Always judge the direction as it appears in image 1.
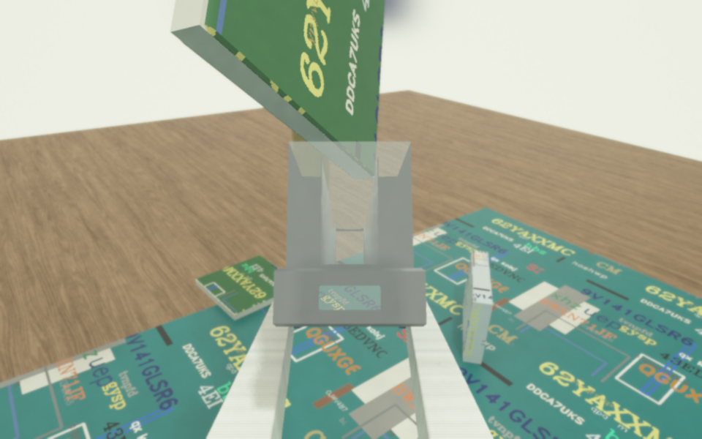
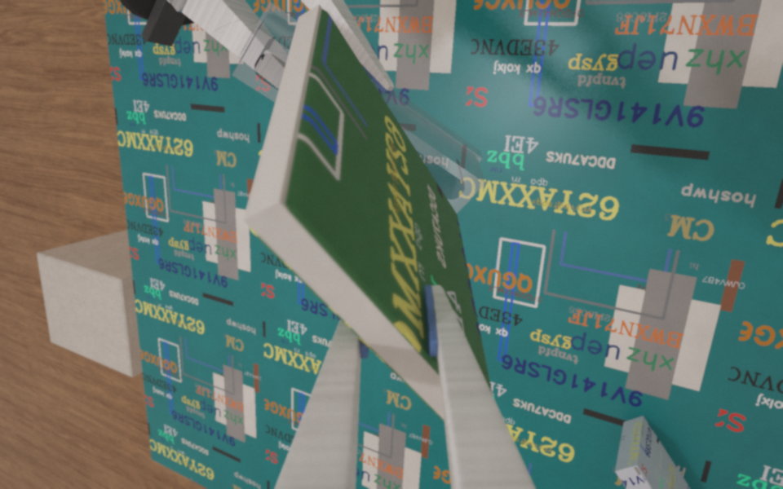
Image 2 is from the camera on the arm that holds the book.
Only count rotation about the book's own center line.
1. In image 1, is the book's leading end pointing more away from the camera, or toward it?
Toward
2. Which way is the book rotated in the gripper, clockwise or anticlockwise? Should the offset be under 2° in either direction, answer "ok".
Clockwise
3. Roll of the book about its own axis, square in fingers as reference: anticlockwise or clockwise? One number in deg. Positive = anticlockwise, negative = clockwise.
-28
